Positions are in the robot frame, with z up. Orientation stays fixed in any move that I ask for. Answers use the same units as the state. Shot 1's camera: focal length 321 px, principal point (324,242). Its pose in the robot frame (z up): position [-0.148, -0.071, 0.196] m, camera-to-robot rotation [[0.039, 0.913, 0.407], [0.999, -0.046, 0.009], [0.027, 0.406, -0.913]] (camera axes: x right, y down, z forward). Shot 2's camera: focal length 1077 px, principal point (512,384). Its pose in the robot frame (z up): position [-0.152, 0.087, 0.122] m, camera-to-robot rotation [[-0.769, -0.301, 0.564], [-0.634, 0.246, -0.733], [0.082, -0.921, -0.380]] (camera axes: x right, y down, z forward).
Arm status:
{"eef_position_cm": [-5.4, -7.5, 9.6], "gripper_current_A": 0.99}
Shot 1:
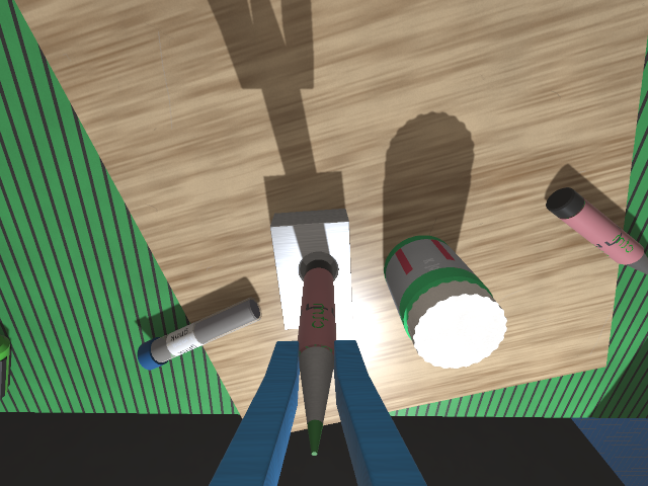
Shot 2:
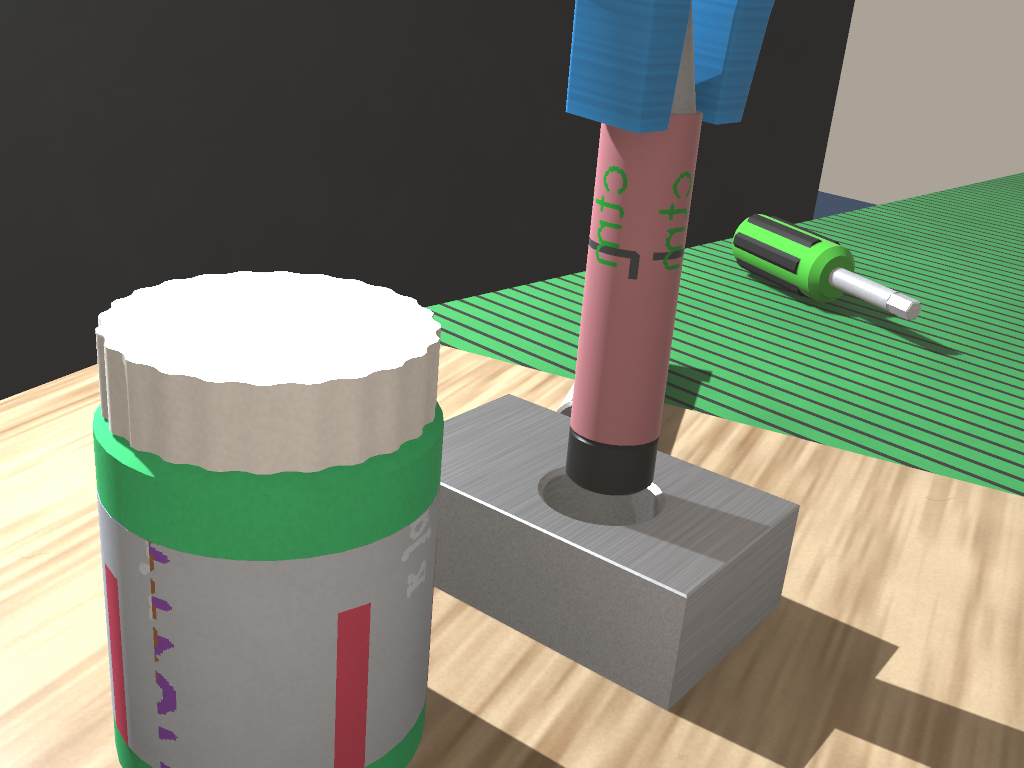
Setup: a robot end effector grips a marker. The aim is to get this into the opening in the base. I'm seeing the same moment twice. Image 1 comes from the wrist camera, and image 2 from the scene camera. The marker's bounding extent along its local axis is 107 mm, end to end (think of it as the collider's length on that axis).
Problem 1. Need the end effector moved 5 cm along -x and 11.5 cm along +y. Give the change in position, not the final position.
[-5.0, 11.5, 0.0]

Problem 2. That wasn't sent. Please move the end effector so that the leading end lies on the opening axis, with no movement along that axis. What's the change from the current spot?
[0.1, 0.0, 0.0]
